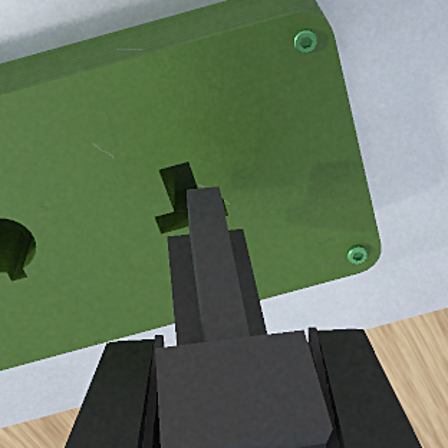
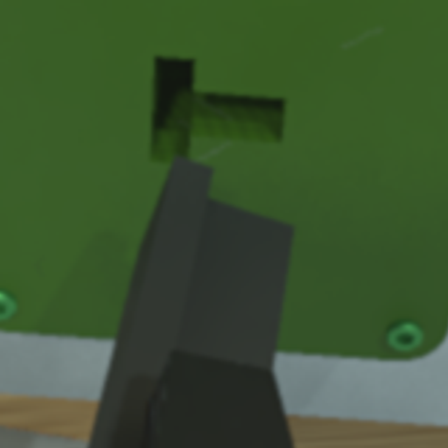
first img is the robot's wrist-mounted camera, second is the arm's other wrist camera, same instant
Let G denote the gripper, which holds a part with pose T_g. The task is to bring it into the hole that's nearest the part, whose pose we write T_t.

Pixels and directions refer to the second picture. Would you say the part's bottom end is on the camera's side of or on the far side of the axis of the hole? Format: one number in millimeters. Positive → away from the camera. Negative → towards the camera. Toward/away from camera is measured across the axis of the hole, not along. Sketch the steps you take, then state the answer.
The second picture: tip at [222, 218], hole at [218, 116]
The first picture: tip at [204, 216], hole at [184, 195]
Let g be the gap along the axis, d the offset away from the second picture's camera, and s the offset to the right in the second picture
s ≈ 1.3 mm
In the second picture it looks 10.5 mm out along the axis: 0.6 g + 0.8 d - 0.01 s = 10.5
In the first picture it looks 3.6 mm across the axis (right is positive): 0.96 d - 0.29 s = 3.6
Solving: g = 12.0 mm, d = 4.1 mm
Answer: 4.1
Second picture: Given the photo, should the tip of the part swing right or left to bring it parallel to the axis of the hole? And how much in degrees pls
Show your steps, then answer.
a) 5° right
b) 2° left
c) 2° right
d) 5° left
Tip at [222, 218]
10 mm back along its center line: [208, 286]
If it were straight, that would be at [218, 284]
The difference has a component of 9.3 px left
At about 10.1 px/mm, that's 9.3 / 10.1 = 0.9 mm
Its back end leans asin(0.9 / 10) = 5° that way, so its tip points right
Answer: d
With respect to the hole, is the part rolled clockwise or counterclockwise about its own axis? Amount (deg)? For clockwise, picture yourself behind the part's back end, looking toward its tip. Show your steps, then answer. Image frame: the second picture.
Across its tip, its midline runs from [166, 199] to [278, 236]
Matched to the hole, that would run from [164, 209] to [281, 226]
So it's rolled about 14° clockwise
Answer: clockwise, 14°
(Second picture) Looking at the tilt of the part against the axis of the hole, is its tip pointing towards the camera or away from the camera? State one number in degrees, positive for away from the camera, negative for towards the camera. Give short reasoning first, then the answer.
If it were straight, the part would be seen about 41° from end-on
It's seen about 44° from end-on
Its back end leans 44 - 41 = 3° away from the camera, so its tip points towards the camera
Answer: -3
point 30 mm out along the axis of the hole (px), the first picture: [185, 287]
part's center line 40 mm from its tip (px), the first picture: [231, 384]
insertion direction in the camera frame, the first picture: [-0.11, -0.45, 0.89]
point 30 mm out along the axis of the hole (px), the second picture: [203, 311]
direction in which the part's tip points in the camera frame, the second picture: [0.11, -0.68, 0.73]
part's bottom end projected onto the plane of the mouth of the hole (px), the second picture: [227, 146]
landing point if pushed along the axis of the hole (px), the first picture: [202, 185]
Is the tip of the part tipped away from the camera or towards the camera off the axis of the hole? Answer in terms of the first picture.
towards
